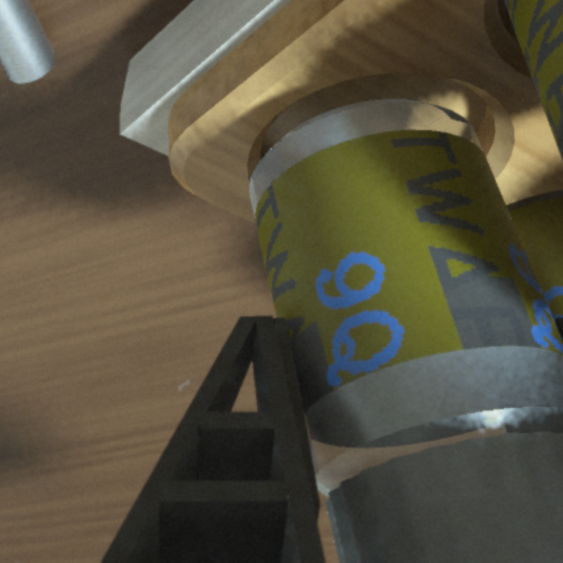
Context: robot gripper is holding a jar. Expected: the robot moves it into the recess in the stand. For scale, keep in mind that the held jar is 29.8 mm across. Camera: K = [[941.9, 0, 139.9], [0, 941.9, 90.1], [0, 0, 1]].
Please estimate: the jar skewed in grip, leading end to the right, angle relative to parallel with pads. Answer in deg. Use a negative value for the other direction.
-7
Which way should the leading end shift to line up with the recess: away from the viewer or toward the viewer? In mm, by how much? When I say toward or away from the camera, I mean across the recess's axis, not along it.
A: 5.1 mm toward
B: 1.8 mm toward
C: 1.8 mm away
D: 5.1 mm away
D
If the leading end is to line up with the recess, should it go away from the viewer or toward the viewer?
Away
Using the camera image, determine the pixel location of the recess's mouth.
(378, 160)
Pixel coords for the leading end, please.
(358, 159)
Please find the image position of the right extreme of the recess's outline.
(498, 139)
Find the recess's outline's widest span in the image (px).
238 px
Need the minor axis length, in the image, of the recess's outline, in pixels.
137 px
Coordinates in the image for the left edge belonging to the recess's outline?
(264, 180)
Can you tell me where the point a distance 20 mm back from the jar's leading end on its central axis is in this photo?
(402, 299)
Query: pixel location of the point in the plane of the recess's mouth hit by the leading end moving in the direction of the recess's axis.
(354, 141)
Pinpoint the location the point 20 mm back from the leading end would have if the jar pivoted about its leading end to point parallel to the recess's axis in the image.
(384, 295)
